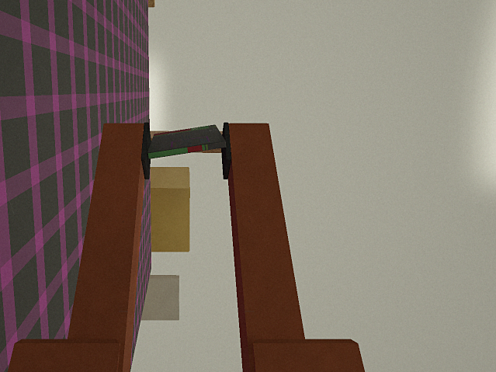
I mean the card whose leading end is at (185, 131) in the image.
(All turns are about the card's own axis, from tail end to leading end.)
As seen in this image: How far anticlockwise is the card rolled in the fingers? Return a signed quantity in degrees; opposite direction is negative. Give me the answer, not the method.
+9

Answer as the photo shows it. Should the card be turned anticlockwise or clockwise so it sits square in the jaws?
Clockwise

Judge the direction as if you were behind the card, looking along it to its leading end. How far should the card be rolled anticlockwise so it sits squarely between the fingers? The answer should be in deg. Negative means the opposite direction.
-9

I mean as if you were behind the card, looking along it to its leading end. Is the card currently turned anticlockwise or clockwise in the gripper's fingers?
Anticlockwise
